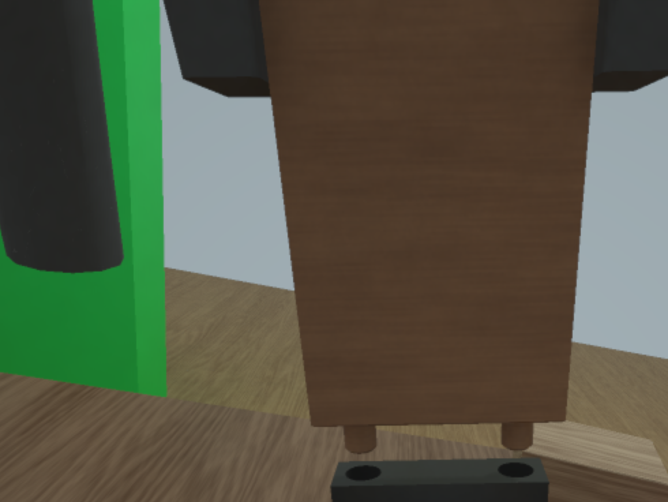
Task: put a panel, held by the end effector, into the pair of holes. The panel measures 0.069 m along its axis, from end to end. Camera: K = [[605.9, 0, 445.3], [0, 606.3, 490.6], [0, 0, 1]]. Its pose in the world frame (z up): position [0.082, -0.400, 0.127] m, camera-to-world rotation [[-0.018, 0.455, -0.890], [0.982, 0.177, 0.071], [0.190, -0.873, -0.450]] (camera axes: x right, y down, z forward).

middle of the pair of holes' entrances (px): [439, 471]
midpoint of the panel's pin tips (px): [439, 447]
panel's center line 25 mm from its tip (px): [435, 297]
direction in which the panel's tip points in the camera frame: [0.01, 0.89, 0.45]
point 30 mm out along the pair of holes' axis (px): [435, 294]
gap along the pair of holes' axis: 4.5 mm
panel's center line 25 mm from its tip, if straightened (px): [435, 297]
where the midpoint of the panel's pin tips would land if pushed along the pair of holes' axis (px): [439, 471]
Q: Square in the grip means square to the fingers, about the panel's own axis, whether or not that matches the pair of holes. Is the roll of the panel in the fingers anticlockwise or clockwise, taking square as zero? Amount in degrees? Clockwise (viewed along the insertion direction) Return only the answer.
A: 0°
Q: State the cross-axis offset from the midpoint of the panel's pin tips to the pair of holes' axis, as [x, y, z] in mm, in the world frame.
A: [0.0, 0.0, 0.0]
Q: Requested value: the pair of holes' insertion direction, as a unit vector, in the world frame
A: [0.00, 0.20, -0.98]
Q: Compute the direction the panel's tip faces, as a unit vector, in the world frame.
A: [0.00, 0.20, -0.98]
